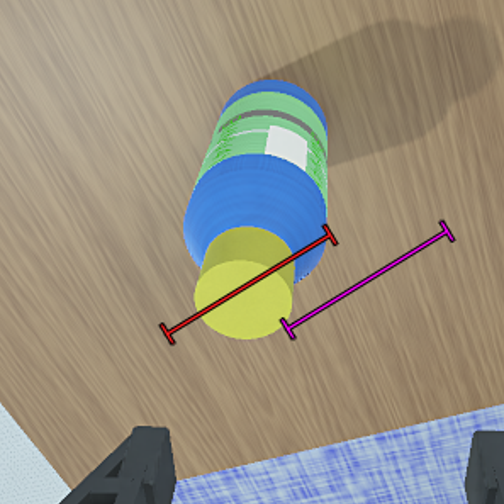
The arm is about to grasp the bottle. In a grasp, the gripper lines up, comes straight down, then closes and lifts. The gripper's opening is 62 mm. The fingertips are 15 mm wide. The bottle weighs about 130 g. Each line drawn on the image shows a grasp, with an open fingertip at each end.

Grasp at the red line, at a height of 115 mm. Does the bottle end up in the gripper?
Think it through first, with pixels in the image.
Open fingertips: (167, 333) and (330, 234)
Way in: clear.
The fingers overlap it by 8 mm from their tips.
Width at the pads: 27 mm
Once gripped, the pads press on it head-on.
Weight: about 130 g
Center of mass: (263, 188), 1 mm horizontally from the middle of where it's gripped
The pads can hold that.
Answer: Yes.
